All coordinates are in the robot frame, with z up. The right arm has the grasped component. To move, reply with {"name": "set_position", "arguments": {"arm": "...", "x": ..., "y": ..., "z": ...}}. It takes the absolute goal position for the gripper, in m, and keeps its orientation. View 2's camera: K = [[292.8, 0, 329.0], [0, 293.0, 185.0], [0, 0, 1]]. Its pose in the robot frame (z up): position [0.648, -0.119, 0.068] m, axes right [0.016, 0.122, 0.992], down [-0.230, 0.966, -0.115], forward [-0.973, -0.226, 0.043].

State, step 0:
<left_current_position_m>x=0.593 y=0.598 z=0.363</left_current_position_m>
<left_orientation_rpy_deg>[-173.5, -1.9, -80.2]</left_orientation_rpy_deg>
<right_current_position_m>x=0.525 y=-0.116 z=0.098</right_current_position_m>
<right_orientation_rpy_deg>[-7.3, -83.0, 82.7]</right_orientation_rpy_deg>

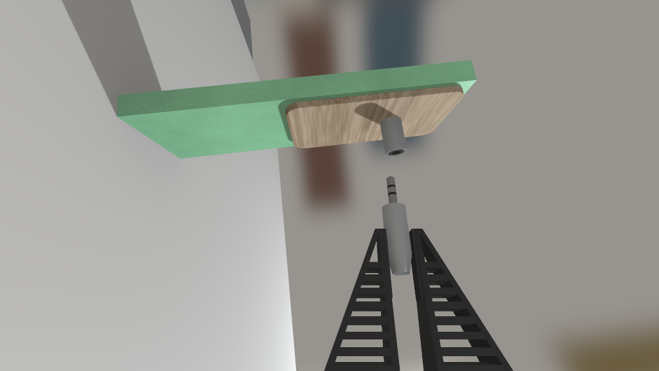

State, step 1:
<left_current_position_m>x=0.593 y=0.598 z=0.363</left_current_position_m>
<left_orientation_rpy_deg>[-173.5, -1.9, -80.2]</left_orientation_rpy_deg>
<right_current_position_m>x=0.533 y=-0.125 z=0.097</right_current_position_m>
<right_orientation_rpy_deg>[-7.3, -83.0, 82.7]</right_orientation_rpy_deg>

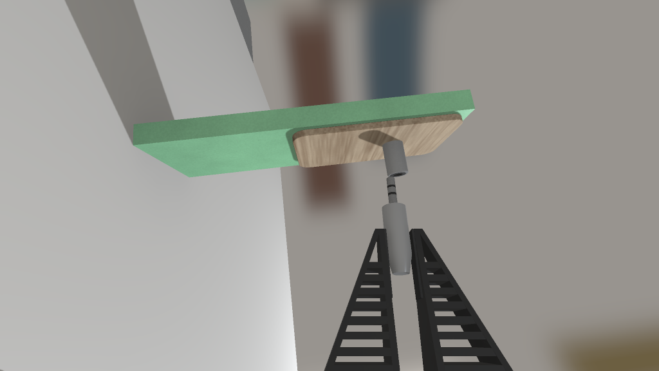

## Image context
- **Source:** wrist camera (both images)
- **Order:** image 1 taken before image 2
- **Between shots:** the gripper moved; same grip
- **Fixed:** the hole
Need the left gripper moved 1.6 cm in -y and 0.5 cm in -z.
{"name": "set_position", "arguments": {"arm": "left", "x": 0.593, "y": 0.582, "z": 0.358}}
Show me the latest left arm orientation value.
[-173.5, -1.9, -80.2]
